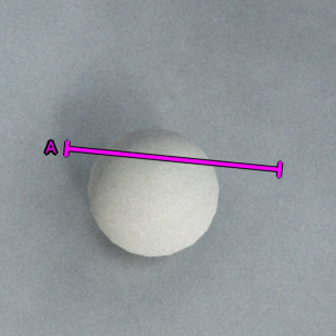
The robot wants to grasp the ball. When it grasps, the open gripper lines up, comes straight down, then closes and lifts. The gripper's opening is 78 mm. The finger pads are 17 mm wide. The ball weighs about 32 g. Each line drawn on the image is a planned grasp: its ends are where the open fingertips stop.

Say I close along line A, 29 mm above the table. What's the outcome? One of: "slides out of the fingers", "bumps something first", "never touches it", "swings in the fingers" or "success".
success
